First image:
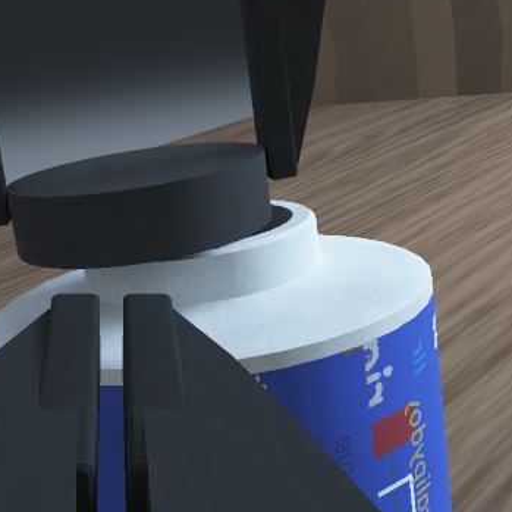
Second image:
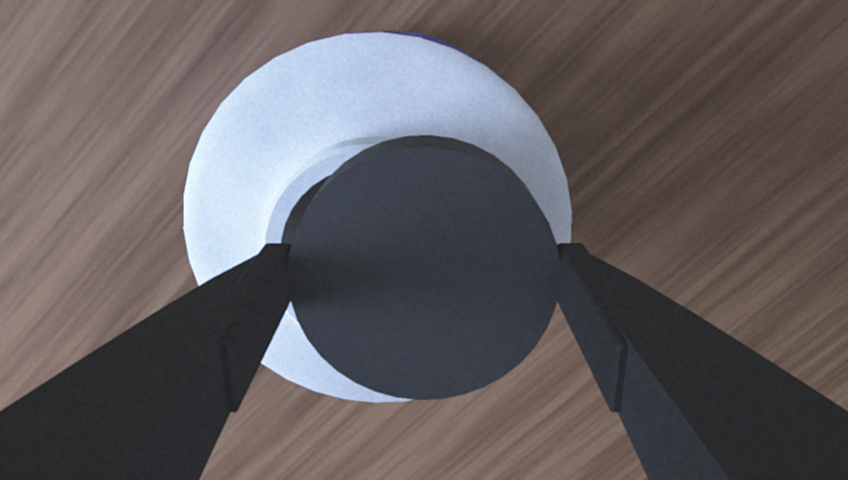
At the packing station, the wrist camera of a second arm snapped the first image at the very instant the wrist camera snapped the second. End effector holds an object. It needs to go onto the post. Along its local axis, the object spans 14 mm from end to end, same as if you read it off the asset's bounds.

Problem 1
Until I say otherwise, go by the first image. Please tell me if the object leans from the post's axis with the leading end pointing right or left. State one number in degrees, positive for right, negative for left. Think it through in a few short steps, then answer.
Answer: Leading end at (144, 233)
10 mm back along its center line: (136, 186)
If it were straight, that would be at (136, 186)
The difference has a component of 0.0 px right
At about 4.89 px/mm, that's 0.0 / 4.89 = 0.0 mm
Its tail end leans asin(0.0 / 10) = 0° that way
Answer: 0
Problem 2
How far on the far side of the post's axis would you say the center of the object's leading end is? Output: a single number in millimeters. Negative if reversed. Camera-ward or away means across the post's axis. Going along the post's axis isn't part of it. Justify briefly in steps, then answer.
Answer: The first image: leading end at (144, 233), post at (196, 225)
The second image: leading end at (424, 257), post at (373, 257)
Let g be the gap along the axis, d the offset away from the first image's camera, and s the offset to the right in the first image
s ≈ -10.9 mm
In the first image it looks -0.1 mm out along the axis: 0.98 g + 0.2 d + 0.01 s = -0.1
In the second image it looks -2.2 mm out along the axis: 0.36 g + 0.92 d + 0.13 s = -2.2
Solving: g = 0.2 mm, d = -0.9 mm
Answer: -0.9
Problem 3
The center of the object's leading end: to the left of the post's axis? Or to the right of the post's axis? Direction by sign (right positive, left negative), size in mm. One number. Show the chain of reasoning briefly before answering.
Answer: Leading end at (144, 233), post at (196, 225)
Gap along the axis ≈ 0.2 mm
Pushed straight on, it lands at (144, 234)
Its miss has a component of 52.6 px left
Scale that way ≈ 4.84 px/mm
Offset = 52.6 / 4.84 = 10.9 mm
Answer: -10.9
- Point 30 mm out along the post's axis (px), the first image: (175, 80)
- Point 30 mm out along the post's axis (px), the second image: (359, 318)
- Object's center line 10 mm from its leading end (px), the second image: (424, 274)
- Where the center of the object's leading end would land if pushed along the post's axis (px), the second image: (424, 257)
